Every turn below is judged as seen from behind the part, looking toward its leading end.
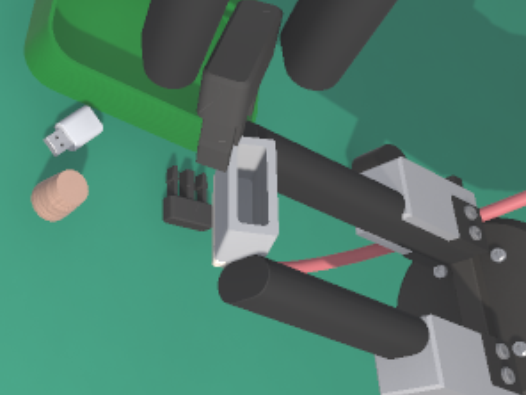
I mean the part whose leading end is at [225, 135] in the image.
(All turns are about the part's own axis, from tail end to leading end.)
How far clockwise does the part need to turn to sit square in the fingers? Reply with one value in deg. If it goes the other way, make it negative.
-28
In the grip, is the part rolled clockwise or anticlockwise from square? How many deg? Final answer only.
clockwise, 28 degrees
